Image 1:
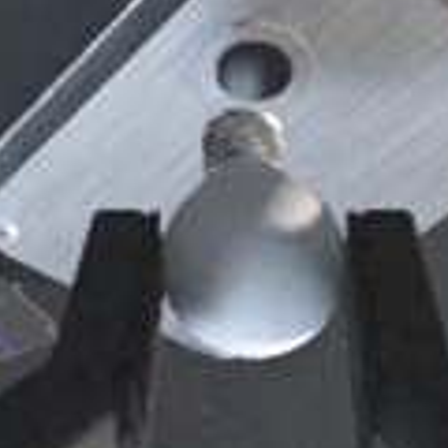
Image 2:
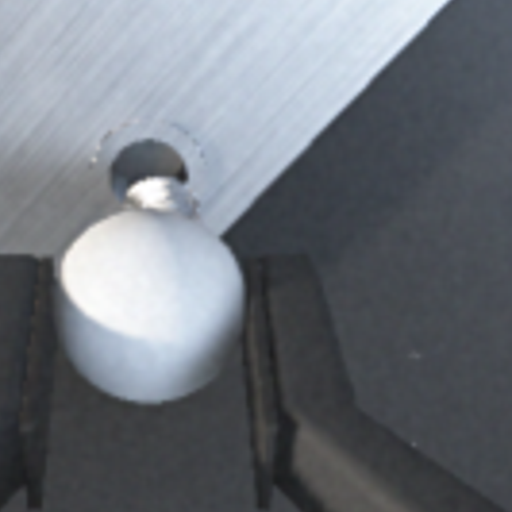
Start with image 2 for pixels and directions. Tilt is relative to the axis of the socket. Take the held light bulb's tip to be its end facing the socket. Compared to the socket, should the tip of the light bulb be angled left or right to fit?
Left.
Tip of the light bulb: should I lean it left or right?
Left.
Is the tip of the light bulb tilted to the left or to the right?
The tip is tilted to the right.
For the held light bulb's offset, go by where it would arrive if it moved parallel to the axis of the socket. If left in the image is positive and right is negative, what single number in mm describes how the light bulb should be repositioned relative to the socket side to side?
+1.9 mm
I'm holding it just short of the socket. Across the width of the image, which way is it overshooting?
To the right.
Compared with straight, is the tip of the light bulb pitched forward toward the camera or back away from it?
The tip is pitched forward toward the camera.
